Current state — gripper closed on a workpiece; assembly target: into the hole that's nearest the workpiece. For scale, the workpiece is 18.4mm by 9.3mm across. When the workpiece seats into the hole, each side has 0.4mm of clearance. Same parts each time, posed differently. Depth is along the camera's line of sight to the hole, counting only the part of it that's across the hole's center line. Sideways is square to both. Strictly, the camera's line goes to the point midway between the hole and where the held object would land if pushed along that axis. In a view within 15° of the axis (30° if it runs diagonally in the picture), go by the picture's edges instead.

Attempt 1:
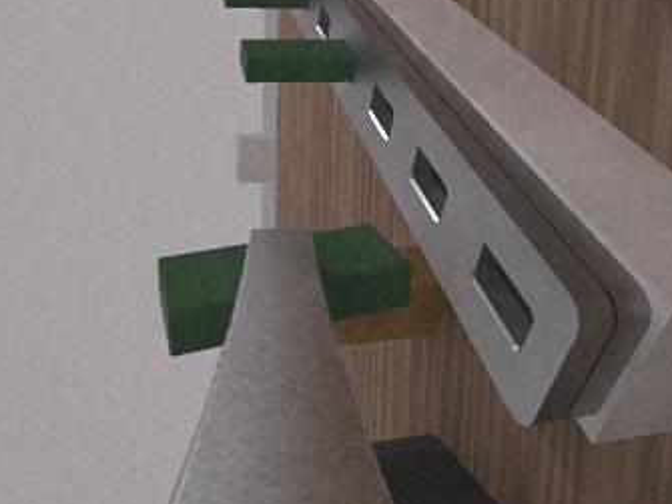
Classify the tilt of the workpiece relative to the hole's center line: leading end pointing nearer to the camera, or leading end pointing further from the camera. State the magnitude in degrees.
4° further
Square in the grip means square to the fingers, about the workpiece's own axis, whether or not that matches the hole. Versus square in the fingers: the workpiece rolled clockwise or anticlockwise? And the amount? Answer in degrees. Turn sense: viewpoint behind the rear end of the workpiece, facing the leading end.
0°
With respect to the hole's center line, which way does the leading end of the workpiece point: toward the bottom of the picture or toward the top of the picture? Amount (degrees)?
5° up
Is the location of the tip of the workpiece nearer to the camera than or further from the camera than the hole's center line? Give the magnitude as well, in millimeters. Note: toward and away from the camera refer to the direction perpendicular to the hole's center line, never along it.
3.9 mm further
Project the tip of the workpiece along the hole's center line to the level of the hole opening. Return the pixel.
(480, 254)
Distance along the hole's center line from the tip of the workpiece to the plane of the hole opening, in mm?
21.1 mm

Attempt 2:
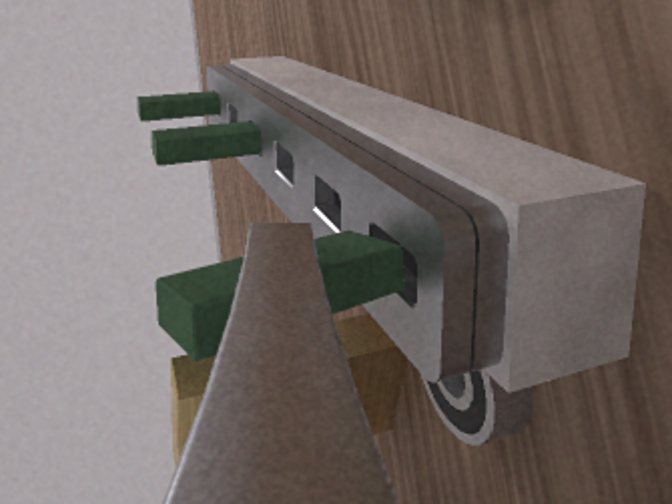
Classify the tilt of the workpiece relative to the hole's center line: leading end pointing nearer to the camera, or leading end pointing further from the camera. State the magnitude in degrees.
13° further
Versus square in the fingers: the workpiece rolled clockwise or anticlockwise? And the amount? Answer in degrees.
14° anticlockwise
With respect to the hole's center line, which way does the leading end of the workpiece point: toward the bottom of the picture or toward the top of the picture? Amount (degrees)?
4° up
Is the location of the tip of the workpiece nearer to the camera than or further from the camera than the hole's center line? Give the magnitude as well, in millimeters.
2.4 mm further
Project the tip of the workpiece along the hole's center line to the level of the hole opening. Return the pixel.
(384, 256)
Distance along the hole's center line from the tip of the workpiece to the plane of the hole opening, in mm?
2.3 mm

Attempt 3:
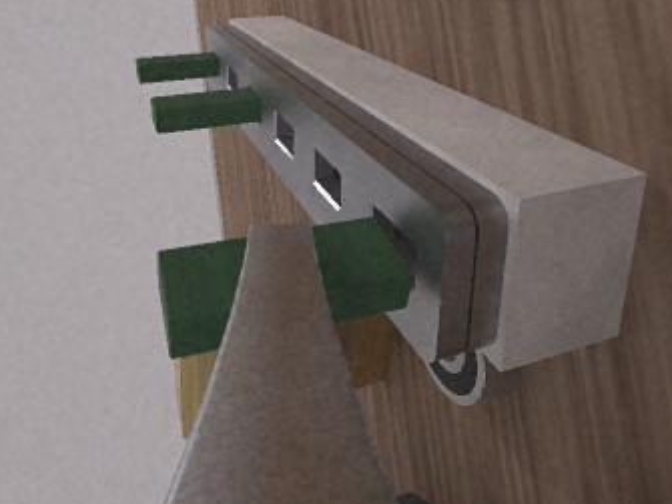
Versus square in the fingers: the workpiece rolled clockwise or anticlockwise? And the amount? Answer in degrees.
12° clockwise
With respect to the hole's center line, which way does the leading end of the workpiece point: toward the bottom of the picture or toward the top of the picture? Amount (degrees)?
1° down
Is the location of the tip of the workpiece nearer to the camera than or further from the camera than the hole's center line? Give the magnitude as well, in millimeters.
4.2 mm nearer
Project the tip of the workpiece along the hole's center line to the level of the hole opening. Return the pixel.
(402, 256)
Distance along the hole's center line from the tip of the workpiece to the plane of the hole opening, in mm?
3.0 mm

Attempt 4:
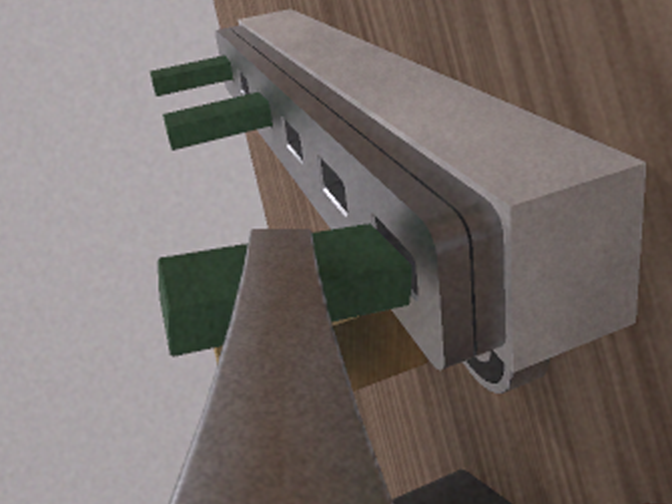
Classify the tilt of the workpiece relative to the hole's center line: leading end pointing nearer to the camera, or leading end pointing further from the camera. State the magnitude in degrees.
7° further
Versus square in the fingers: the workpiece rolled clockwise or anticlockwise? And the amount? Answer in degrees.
0°
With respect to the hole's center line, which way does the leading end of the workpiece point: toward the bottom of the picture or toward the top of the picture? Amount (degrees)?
6° down
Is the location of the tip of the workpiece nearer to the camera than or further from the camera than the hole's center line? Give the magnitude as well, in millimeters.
5.6 mm nearer
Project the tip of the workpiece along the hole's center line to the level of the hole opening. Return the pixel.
(403, 256)
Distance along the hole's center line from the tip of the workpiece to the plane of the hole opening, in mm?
3.3 mm
